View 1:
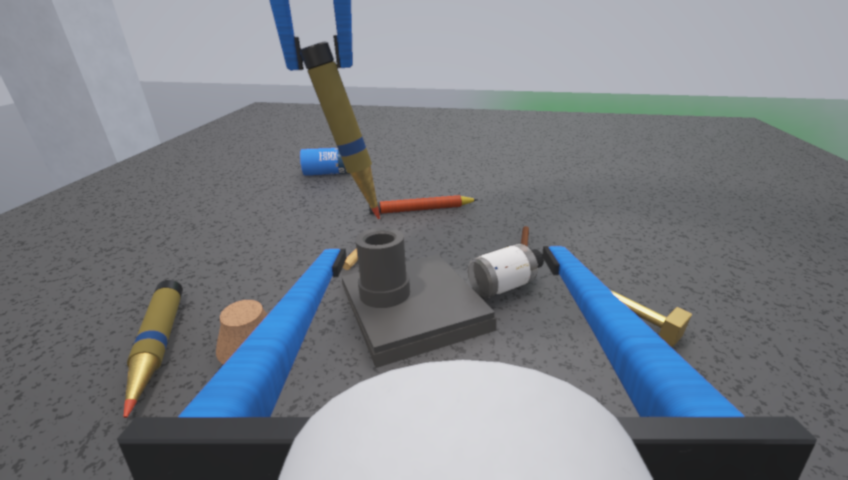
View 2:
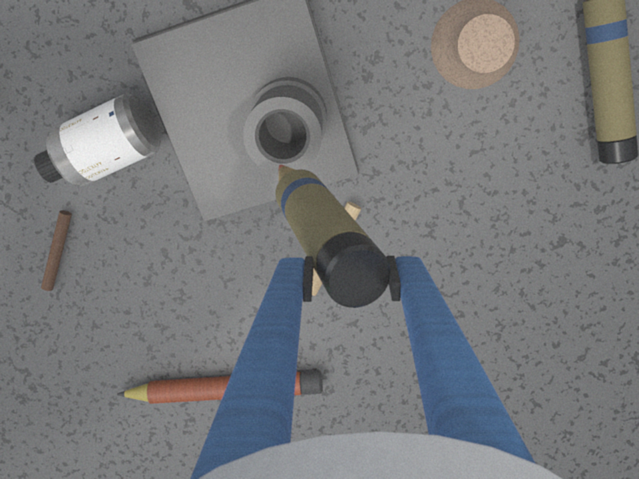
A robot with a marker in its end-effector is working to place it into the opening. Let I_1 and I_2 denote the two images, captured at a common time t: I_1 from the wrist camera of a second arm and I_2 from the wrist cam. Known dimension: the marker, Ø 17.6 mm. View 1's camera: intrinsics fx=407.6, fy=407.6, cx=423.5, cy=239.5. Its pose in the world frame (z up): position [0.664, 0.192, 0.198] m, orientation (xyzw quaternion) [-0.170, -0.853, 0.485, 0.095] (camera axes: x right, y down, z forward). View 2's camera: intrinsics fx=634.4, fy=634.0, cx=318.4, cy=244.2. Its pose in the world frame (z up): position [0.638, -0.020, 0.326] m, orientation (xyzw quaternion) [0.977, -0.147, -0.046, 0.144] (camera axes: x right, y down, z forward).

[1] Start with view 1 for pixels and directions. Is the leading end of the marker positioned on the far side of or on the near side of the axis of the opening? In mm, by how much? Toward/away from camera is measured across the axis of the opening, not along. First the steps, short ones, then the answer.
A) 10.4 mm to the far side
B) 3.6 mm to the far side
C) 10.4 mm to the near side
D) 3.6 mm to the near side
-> View 1: leading end at (378, 218), opening at (379, 237)
View 2: leading end at (280, 166), opening at (282, 136)
Let g be the gap along the axis, d the offset away from view 1's camera, and s the offset to the right in view 1
s ≈ 0.8 mm
In view 1 it looks 13.3 mm out along the axis: 0.91 g + 0.42 d = 13.3
In view 2 it looks 11.9 mm out along the axis: 0.23 g + 0.9 d + 0.36 s = 11.9
Solving: g = 9.8 mm, d = 10.4 mm
Answer: A

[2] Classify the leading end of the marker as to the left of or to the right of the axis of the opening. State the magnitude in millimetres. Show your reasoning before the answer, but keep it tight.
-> Leading end at (378, 218), opening at (379, 237)
Gap along the axis ≈ 10.0 mm
Pushed straight in, it lands at (380, 231)
Its miss has a component of 1.1 px right
Scale that way ≈ 1.42 px/mm
Offset = 1.1 / 1.42 = 0.8 mm
Answer: 0.8 mm right

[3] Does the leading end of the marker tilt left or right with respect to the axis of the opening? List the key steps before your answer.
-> Leading end at (378, 218)
50 mm back along its center line: (353, 151)
If it were straight, that would be at (372, 148)
The difference has a component of 18.9 px left
At about 1.54 px/mm, that's 18.9 / 1.54 = 12.3 mm
Its back end leans asin(12.3 / 50) = 14° that way, so its leading end points right
Answer: right

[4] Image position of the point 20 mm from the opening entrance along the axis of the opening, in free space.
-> (377, 210)

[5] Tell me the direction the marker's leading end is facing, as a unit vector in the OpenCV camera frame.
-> [0.28, 0.85, 0.45]

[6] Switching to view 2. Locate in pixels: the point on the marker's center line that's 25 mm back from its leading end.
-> (292, 182)

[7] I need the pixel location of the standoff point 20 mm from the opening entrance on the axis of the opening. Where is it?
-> (278, 148)

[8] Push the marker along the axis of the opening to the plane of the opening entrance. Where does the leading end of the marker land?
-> (282, 160)
